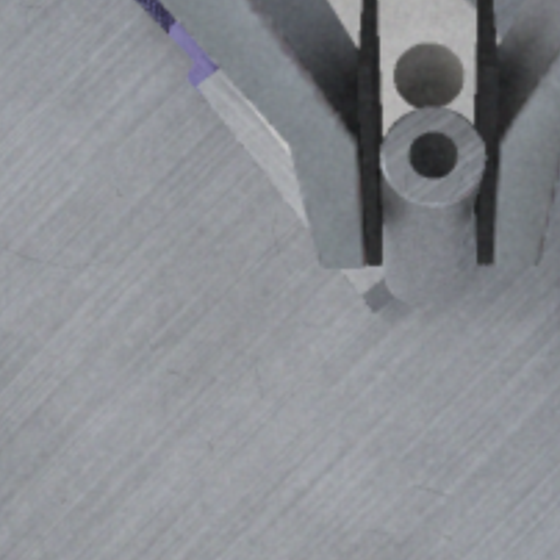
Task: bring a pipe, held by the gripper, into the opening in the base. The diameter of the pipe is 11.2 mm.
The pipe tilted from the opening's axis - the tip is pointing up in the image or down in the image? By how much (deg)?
down, 5.2 degrees

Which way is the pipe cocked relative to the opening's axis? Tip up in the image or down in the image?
down

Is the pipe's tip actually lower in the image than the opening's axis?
yes

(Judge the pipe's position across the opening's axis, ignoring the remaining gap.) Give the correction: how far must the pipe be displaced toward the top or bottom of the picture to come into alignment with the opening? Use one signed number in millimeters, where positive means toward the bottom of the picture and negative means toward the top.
-34.0 mm

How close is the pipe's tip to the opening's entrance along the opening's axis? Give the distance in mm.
6.9 mm

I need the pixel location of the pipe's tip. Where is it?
(418, 271)

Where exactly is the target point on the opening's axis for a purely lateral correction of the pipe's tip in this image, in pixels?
(428, 64)

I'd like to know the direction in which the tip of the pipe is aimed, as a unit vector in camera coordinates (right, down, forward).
[-0.06, 0.15, 0.99]

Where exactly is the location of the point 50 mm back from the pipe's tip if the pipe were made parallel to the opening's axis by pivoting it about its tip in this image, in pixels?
(414, 222)

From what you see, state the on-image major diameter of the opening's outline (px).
71 px

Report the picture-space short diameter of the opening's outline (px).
67 px

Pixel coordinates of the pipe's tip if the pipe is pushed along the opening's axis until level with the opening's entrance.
(419, 275)

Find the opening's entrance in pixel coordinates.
(429, 76)

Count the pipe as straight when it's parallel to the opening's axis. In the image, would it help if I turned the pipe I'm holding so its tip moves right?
Yes

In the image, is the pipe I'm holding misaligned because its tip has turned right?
No

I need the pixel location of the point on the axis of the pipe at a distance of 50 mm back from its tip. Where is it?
(429, 184)

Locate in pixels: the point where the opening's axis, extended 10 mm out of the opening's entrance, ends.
(428, 58)

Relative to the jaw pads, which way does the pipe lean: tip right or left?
left
